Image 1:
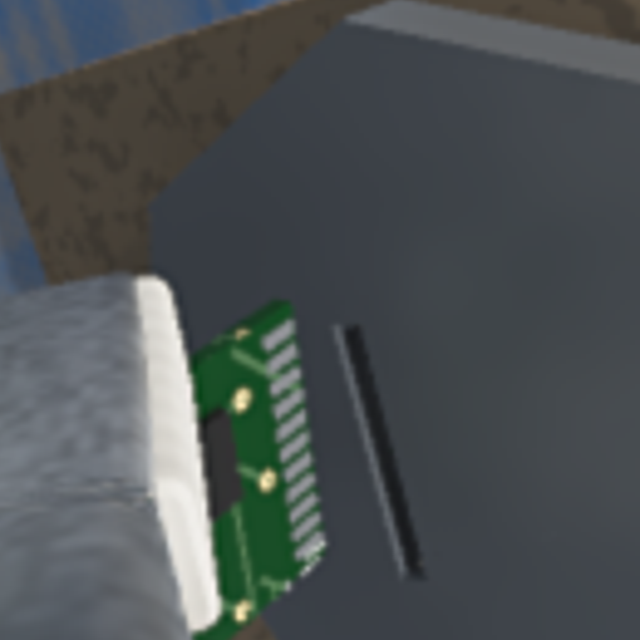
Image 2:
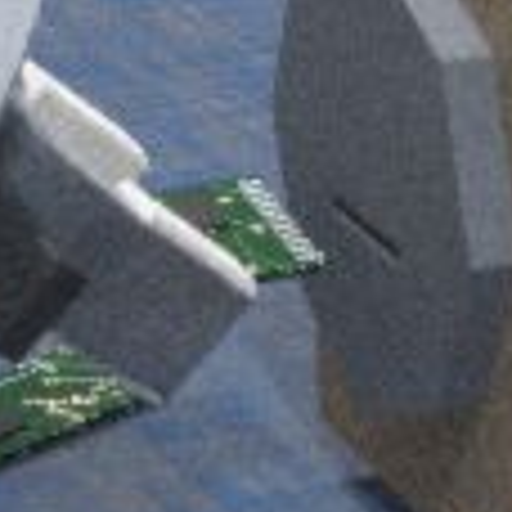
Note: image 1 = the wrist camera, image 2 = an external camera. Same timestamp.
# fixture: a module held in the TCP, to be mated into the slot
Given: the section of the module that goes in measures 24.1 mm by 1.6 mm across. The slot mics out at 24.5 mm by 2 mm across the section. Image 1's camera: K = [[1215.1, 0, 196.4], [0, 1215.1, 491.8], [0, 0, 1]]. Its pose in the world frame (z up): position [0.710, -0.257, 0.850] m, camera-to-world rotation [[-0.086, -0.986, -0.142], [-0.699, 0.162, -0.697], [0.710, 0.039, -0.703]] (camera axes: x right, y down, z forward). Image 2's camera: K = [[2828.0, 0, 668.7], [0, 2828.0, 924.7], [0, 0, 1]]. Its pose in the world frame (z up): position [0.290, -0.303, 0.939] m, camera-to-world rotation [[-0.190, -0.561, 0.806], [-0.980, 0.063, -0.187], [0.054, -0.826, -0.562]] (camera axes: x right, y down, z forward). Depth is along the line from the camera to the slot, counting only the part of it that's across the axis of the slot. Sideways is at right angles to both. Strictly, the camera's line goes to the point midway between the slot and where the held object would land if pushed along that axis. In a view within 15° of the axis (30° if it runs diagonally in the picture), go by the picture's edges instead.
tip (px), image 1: (303, 432)
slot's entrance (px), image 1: (381, 457)
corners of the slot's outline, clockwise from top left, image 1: (337, 328), (356, 327), (423, 577), (404, 575)
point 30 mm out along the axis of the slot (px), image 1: (160, 634)
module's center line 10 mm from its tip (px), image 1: (226, 492)
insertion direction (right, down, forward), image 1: [0.64, -0.45, 0.62]
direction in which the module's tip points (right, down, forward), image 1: [0.64, -0.50, 0.58]
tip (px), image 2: (291, 221)
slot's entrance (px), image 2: (364, 229)
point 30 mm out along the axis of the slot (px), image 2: (173, 255)
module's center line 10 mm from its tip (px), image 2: (230, 233)
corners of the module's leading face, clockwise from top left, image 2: (256, 174), (327, 261), (327, 270), (256, 183)
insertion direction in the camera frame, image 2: [0.88, -0.23, 0.42]
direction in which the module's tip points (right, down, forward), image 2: [0.85, -0.29, 0.45]
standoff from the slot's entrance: 8.9 mm
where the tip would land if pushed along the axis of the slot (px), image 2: (346, 214)
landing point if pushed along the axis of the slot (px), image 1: (363, 388)
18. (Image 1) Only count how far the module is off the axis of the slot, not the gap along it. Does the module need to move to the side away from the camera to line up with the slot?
Yes
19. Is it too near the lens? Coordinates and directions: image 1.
Yes
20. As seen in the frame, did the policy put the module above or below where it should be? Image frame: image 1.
Above
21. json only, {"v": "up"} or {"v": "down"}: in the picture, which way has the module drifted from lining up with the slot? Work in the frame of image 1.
{"v": "up"}
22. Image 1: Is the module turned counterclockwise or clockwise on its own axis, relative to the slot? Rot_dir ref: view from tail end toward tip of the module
clockwise
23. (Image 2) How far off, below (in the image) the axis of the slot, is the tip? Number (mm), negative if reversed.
-2.5
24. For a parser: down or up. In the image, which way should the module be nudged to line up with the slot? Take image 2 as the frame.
down
